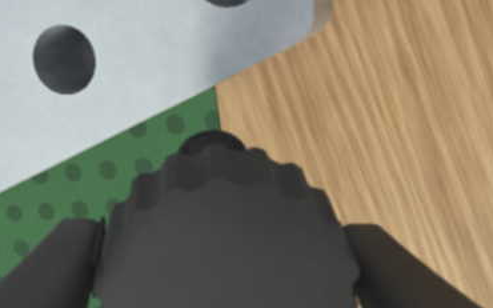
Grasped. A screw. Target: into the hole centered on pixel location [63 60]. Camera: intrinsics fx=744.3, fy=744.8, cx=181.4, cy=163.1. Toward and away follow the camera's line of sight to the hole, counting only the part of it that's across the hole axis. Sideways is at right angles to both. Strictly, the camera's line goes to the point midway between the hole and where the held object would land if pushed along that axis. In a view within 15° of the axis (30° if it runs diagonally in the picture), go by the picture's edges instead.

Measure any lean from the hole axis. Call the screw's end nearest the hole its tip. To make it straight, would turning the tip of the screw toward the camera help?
Yes

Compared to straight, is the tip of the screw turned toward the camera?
No

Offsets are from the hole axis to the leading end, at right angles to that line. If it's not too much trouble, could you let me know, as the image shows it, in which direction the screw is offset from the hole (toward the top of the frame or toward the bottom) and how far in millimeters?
Toward the bottom of the frame, 33.8 mm

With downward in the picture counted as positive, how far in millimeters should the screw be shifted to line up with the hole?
-33.8 mm

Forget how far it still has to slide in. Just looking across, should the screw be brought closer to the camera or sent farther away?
farther away

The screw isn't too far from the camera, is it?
No, it isn't.

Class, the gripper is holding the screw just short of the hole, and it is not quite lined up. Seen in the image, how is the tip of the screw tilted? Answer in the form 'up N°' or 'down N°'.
up 16°
